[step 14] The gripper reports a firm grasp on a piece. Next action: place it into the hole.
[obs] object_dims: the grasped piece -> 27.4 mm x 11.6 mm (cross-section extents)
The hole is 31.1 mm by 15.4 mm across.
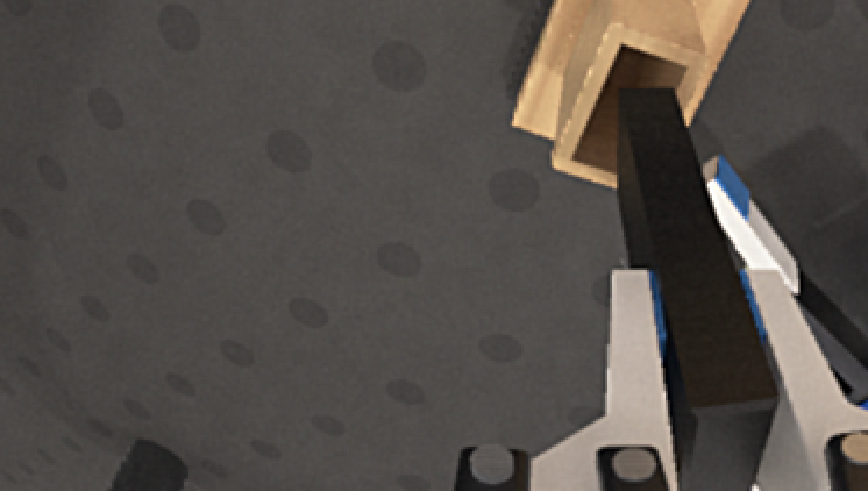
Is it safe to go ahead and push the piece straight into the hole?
Not yet. Tilt the piece's tail end 6° to the left and 3° toward the viewer, pivoting on its tip. Turn it 20° clockwise, as seen from its tail end. Shift the piece 3.1 mm to the left and 5.1 mm toward the viewer. Then push it straight in.
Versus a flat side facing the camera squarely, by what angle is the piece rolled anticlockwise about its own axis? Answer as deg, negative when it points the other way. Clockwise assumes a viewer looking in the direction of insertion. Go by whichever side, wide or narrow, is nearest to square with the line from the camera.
-13
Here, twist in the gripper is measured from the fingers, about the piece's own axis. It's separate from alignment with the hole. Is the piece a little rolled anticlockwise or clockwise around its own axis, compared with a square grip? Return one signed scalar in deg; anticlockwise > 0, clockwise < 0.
2
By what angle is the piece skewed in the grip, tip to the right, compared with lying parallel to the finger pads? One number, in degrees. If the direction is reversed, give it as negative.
-4
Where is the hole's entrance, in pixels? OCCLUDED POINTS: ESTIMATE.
(627, 115)
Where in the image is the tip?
(643, 139)
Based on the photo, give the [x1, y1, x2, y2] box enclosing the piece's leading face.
[620, 88, 668, 186]
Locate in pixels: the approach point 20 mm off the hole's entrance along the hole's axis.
(629, 166)
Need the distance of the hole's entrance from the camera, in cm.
16.1 cm
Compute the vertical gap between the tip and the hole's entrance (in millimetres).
2.2 mm
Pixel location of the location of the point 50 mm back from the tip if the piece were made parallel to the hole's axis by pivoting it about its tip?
(654, 299)
